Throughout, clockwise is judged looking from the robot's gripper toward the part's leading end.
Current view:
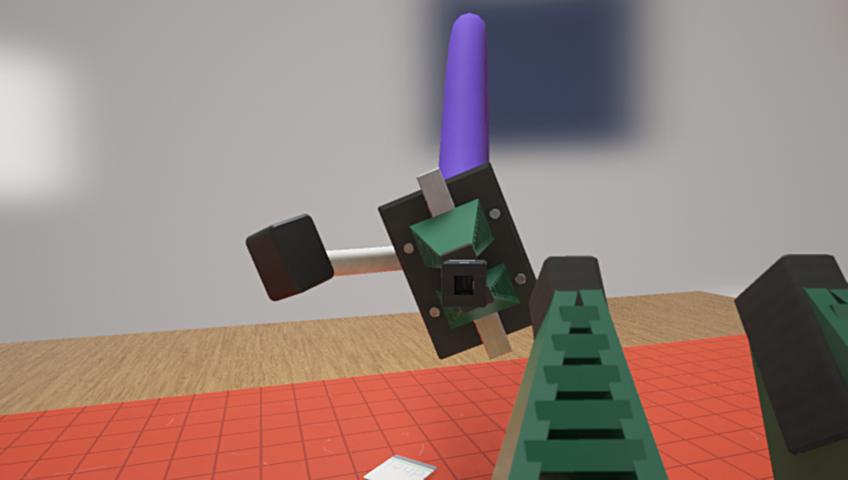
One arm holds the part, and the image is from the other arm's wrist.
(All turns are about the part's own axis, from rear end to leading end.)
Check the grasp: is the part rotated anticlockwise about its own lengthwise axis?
Yes
